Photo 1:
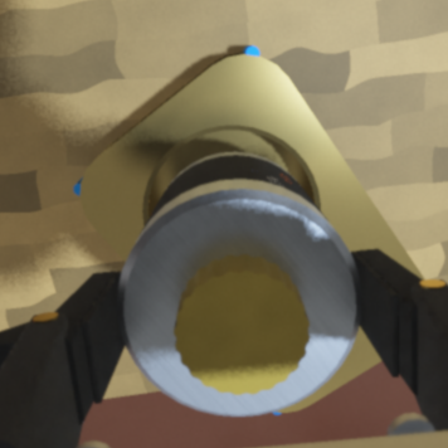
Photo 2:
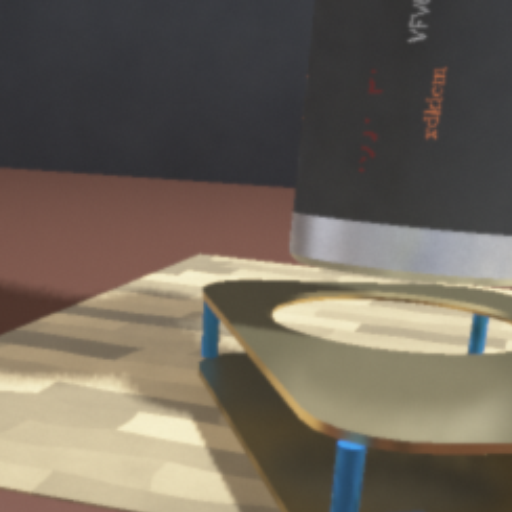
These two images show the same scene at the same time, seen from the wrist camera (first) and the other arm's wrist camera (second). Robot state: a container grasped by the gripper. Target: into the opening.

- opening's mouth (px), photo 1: (232, 215)
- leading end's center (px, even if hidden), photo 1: (234, 231)
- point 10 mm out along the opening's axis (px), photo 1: (232, 223)
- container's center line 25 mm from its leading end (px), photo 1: (235, 250)
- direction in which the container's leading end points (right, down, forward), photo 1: [-0.03, -0.29, 0.96]
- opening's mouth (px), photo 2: (402, 318)
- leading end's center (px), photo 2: (407, 270)
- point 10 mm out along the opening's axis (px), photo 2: (407, 279)
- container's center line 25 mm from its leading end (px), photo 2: (421, 166)
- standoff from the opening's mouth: 12.6 mm
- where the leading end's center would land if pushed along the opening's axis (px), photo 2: (401, 320)
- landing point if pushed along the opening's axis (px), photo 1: (233, 220)
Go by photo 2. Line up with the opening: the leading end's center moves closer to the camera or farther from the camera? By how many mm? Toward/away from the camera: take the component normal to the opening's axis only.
2.3 mm farther
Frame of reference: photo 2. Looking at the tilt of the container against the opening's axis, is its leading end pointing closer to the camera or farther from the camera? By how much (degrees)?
5.0 deg closer
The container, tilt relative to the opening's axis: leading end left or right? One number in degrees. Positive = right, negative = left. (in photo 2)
-0.8
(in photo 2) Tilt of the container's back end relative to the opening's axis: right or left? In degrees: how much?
0.8 deg right
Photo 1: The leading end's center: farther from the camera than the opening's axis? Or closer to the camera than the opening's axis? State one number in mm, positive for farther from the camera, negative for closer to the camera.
2.3
